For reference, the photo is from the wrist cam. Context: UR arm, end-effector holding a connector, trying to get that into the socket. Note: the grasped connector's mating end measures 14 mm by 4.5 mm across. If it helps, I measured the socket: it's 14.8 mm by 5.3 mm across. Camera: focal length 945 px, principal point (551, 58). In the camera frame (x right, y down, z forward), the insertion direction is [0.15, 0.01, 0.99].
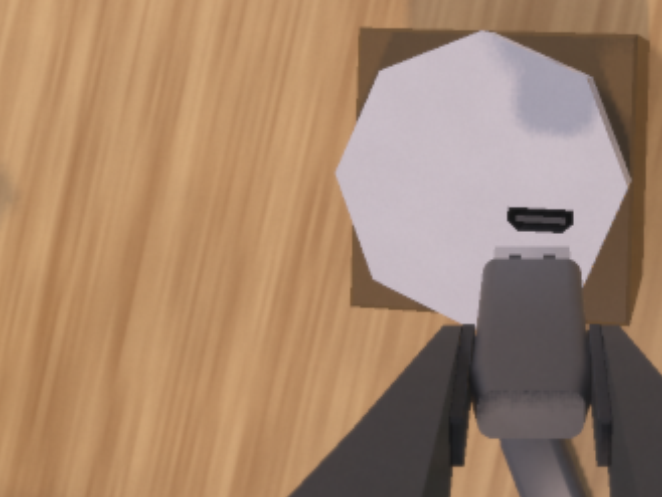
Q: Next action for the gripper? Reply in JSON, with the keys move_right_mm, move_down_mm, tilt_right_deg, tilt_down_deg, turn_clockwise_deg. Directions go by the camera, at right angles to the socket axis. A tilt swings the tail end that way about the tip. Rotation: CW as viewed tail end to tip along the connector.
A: {"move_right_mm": -3.7, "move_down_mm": -1.9, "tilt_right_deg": -9, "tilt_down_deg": -15, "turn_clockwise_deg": 0}
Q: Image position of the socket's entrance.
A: (540, 220)
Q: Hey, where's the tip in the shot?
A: (532, 257)
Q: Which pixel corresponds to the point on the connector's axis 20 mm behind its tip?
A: (531, 311)
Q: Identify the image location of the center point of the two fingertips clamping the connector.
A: (531, 344)
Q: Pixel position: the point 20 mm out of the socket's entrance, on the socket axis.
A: (523, 235)
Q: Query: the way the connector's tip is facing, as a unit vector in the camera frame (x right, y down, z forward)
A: [-0.02, -0.25, 0.97]
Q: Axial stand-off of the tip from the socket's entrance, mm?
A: Unclear from nearly end-on: about 22 to 45 mm. A side view would help.
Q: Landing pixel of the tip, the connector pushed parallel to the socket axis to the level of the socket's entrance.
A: (556, 229)
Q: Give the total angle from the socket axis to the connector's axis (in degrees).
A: 18.1
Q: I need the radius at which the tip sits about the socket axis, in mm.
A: 4
